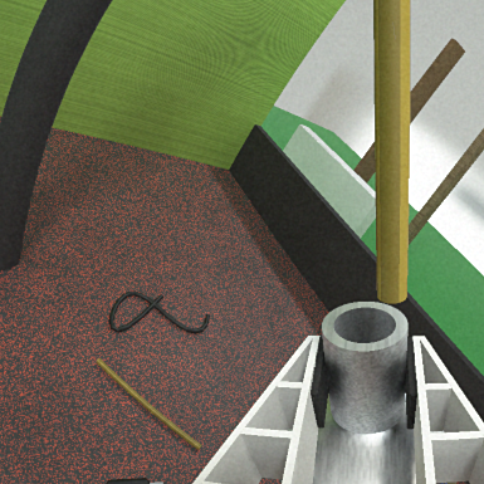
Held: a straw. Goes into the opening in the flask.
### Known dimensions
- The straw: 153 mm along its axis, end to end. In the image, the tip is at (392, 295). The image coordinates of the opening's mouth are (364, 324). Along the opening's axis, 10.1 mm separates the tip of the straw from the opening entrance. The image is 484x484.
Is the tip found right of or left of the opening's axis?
right

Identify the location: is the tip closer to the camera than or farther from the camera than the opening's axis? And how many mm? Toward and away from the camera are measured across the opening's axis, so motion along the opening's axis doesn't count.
2.3 mm closer

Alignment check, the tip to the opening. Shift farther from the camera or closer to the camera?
farther
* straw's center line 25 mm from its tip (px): (392, 195)
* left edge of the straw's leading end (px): (376, 295)
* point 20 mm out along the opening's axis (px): (362, 254)
